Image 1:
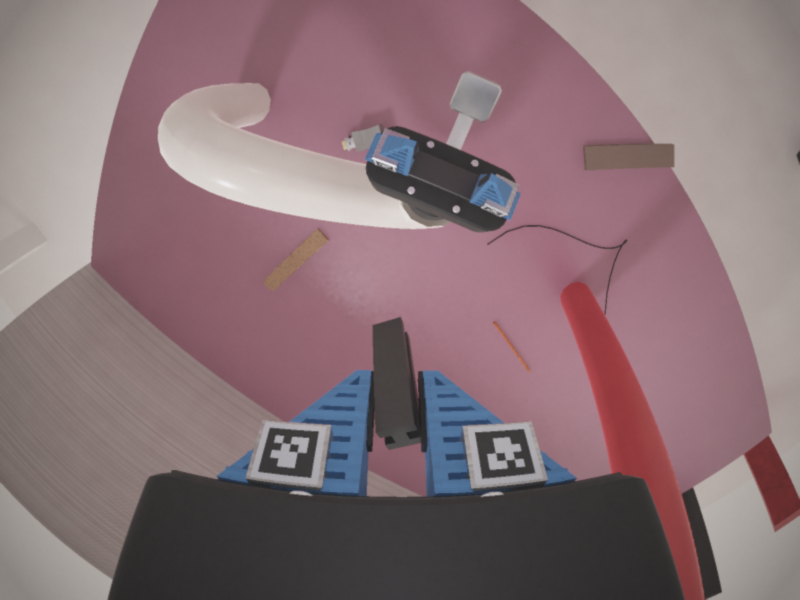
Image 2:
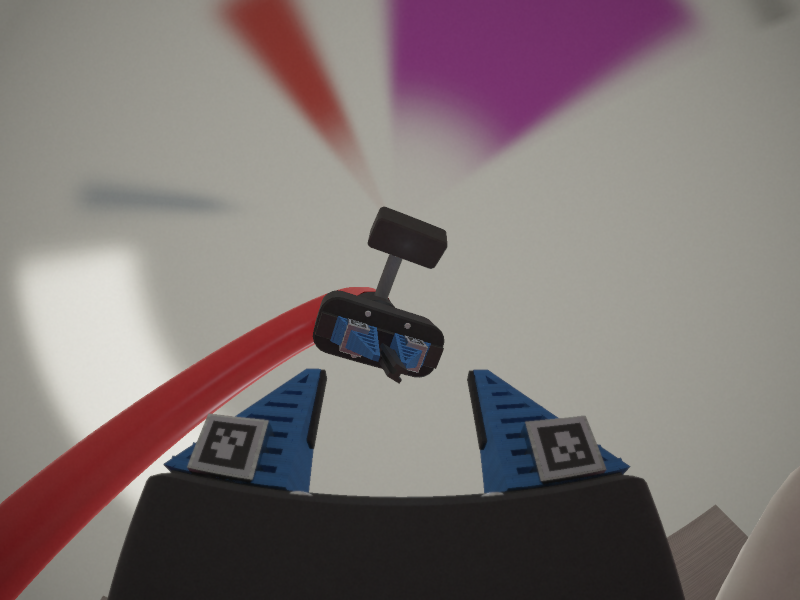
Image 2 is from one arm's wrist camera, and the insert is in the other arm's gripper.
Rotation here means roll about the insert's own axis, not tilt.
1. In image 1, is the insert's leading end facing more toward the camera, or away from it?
away

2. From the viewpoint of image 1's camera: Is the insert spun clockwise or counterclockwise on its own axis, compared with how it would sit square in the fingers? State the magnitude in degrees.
18° counterclockwise
